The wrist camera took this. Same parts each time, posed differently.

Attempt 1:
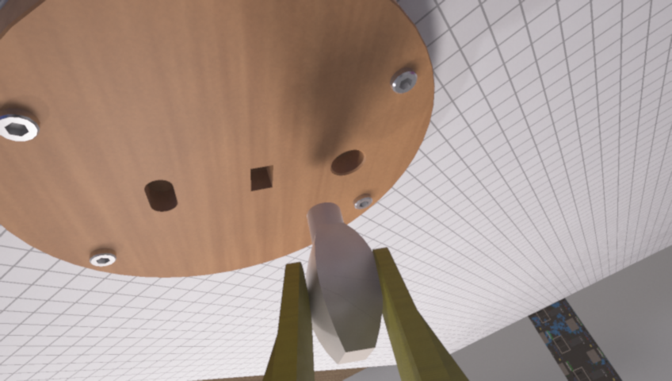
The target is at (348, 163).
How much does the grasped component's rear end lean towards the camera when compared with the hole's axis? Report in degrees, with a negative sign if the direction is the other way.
+4

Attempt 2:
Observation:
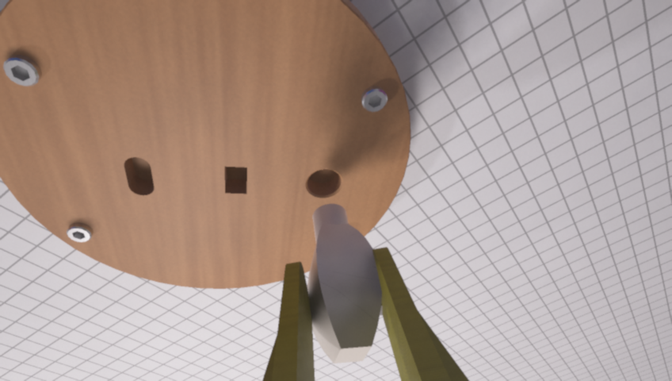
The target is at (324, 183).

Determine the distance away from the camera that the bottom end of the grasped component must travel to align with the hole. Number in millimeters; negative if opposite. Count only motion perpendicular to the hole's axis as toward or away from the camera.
-1.6

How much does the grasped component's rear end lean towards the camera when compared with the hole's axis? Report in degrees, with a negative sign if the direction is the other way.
-9

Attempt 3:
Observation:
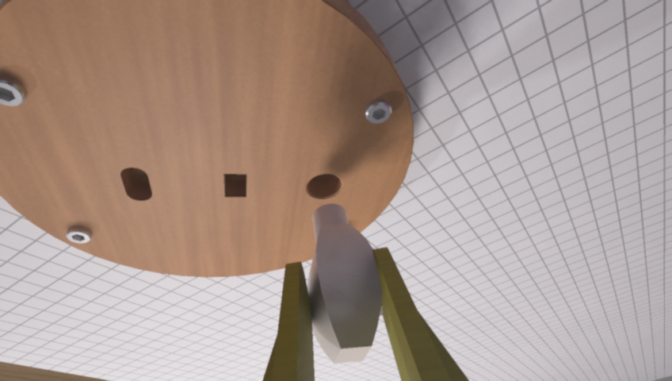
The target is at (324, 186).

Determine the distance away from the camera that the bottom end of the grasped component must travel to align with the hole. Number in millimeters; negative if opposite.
0.0

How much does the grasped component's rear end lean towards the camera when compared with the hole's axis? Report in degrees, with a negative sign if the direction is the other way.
0

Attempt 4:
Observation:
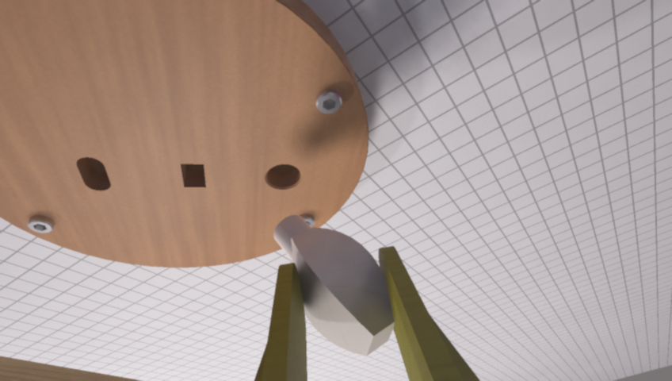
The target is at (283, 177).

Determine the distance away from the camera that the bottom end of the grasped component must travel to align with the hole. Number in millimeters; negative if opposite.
-1.5

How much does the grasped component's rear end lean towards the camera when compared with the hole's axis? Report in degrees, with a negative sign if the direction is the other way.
+5

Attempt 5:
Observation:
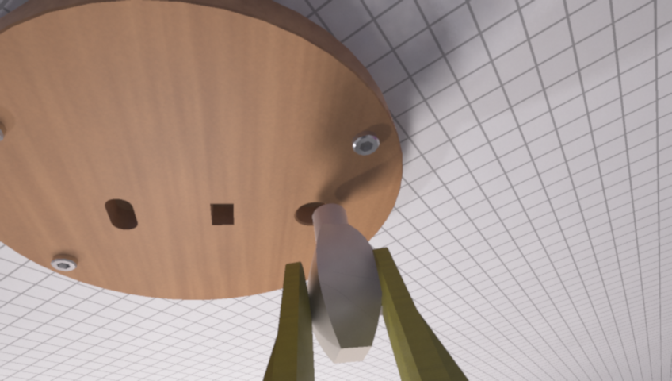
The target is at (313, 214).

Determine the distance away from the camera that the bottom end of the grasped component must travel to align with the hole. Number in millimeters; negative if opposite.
+3.7

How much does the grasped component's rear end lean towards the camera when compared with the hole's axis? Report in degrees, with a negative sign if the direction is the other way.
0

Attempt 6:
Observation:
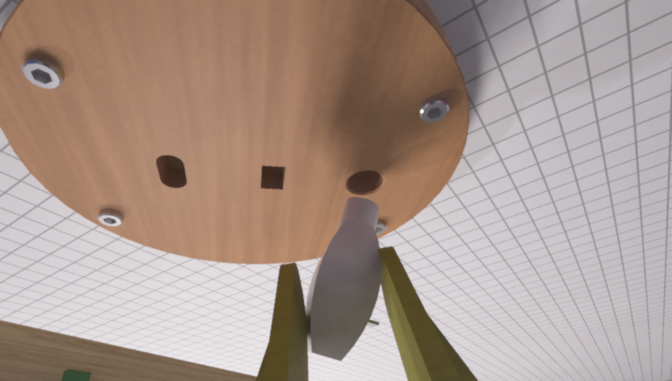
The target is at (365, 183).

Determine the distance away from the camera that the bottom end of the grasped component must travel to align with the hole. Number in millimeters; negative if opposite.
+0.8

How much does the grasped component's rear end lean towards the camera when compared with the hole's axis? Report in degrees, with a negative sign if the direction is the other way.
-11

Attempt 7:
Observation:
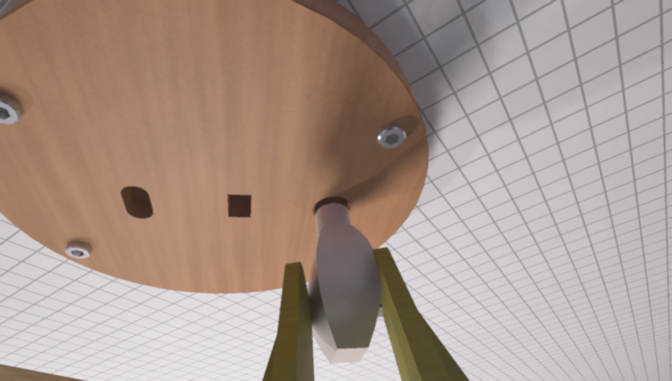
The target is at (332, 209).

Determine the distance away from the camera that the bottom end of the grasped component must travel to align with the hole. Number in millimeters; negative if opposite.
+0.1

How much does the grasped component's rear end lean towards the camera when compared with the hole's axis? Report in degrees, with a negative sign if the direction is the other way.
0

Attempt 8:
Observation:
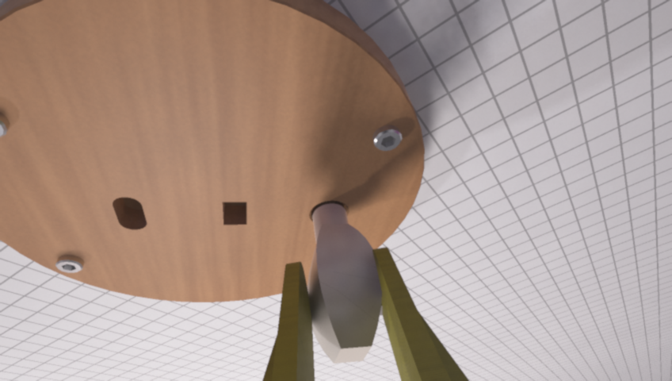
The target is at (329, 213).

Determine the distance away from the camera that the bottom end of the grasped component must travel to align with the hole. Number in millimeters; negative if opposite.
0.0

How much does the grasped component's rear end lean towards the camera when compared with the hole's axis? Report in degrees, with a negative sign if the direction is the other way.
0
